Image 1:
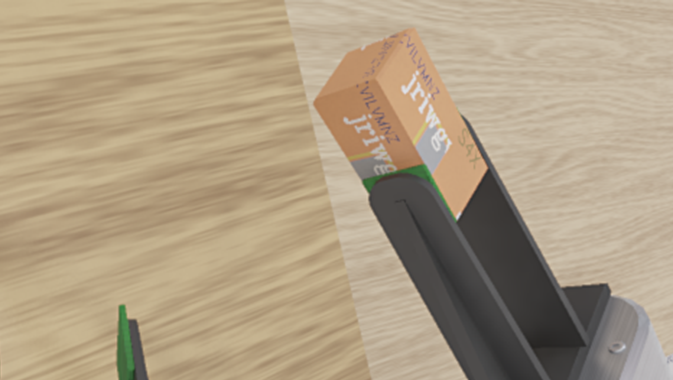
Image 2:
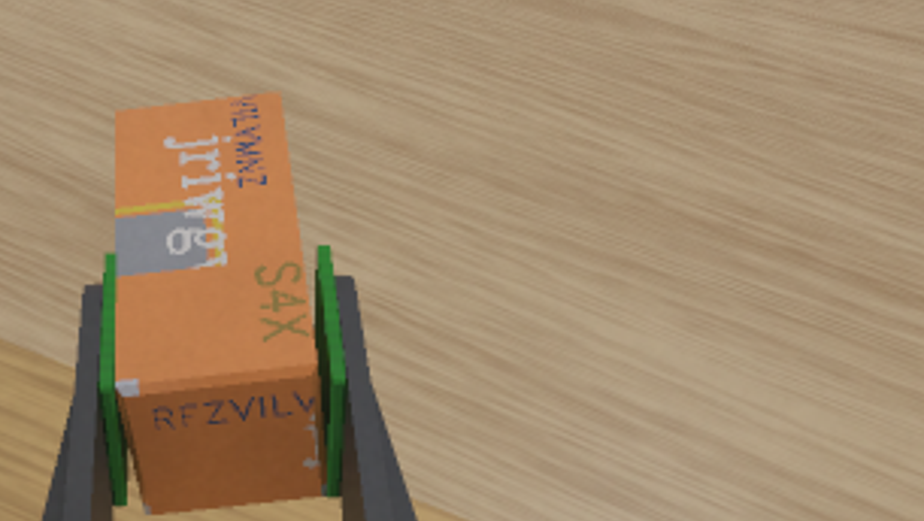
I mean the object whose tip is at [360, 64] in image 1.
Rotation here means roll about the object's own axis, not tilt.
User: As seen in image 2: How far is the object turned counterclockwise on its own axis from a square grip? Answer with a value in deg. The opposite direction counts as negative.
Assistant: 5

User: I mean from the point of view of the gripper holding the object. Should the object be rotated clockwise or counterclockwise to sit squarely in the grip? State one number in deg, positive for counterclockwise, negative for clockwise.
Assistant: -5

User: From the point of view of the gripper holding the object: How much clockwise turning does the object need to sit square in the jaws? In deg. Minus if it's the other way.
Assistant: 5

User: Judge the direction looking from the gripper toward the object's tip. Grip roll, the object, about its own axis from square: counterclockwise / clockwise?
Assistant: Counterclockwise
